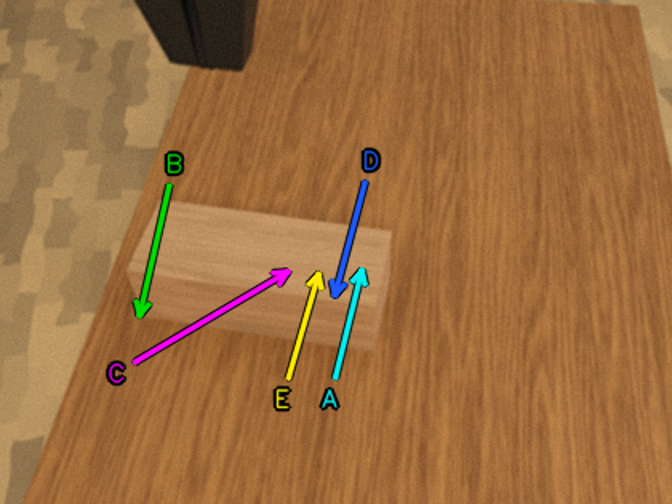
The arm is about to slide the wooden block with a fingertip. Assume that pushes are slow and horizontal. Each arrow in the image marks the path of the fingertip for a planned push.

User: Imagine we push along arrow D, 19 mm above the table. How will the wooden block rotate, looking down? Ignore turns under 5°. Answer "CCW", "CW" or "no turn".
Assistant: CW
